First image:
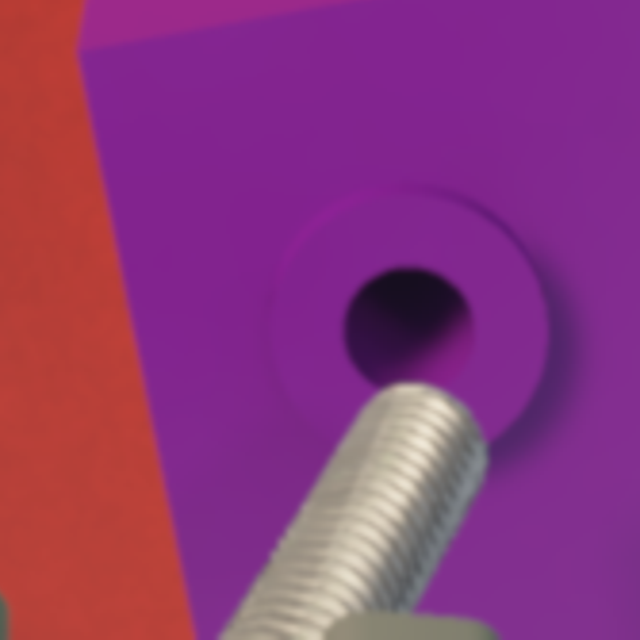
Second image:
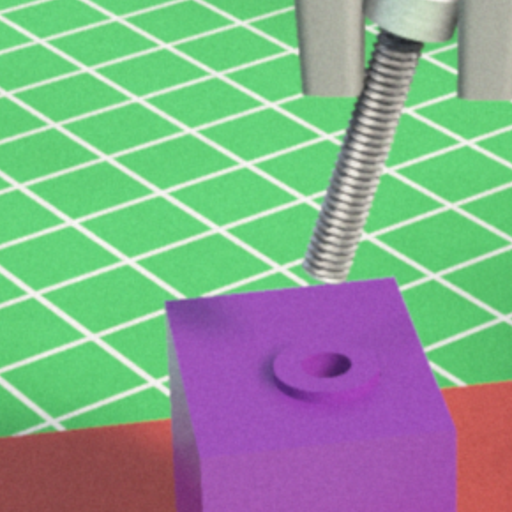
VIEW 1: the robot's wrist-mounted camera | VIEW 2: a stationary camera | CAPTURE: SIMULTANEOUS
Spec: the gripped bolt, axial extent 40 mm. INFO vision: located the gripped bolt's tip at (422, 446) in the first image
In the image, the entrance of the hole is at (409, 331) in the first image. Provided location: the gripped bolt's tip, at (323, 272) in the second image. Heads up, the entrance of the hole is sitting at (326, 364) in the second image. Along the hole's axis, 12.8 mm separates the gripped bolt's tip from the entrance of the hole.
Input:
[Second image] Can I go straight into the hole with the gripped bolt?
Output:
No. Swing the gripped bolt's tail end 18.3 deg to the left and 2.5 deg nearer to the camera, pivoting on its leading end. Then slide it straight in.

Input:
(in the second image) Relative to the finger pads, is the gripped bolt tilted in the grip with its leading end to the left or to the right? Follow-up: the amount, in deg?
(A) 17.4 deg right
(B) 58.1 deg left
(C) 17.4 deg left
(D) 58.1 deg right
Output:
C

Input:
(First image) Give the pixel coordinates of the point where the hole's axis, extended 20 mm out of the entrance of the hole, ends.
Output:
(431, 520)

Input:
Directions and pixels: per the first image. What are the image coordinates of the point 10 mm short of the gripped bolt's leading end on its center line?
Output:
(357, 557)

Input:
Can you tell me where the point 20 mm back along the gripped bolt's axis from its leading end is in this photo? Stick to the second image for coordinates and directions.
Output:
(372, 126)

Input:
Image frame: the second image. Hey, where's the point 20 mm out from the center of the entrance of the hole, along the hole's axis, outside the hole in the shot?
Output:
(322, 220)

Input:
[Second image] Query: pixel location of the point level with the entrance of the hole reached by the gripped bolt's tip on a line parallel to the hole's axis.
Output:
(326, 364)

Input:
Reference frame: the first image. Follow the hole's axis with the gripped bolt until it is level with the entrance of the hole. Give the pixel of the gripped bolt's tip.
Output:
(409, 331)

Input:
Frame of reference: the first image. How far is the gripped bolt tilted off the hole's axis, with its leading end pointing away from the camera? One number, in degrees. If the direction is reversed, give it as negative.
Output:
-1.1

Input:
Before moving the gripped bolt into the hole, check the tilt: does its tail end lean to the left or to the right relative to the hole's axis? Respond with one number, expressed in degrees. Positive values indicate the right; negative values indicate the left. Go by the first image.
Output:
-18.4
